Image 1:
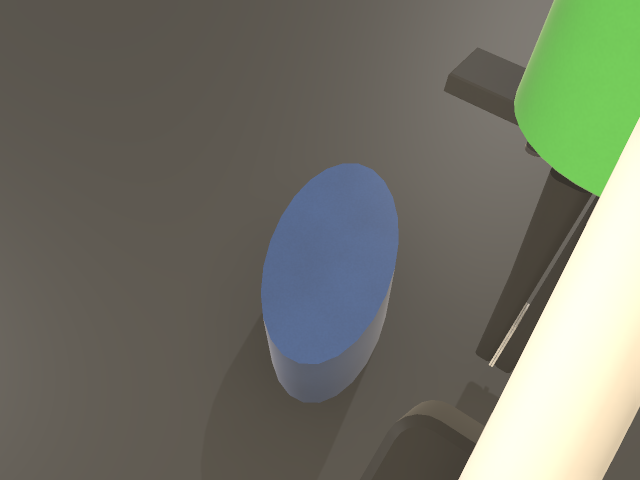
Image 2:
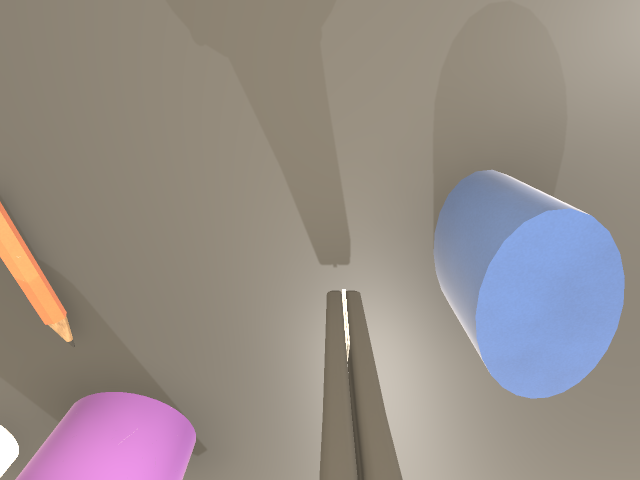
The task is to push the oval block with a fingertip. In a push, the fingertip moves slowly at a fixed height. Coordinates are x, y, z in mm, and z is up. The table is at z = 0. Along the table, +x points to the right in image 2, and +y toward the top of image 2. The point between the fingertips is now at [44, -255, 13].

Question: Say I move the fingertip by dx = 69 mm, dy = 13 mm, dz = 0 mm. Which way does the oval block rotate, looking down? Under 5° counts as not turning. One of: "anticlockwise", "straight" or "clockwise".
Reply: straight

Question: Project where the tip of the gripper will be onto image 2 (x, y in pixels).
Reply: [508, 273]
